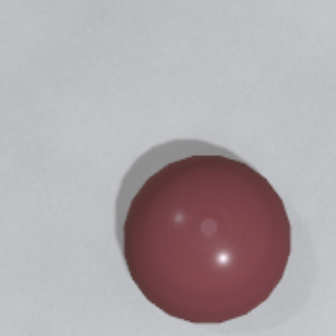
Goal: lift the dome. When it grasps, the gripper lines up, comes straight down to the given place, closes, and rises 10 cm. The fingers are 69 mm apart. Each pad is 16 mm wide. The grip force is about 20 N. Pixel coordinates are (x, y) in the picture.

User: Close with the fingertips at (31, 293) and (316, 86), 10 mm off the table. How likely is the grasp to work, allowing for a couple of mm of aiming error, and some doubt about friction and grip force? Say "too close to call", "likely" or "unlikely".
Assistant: too close to call
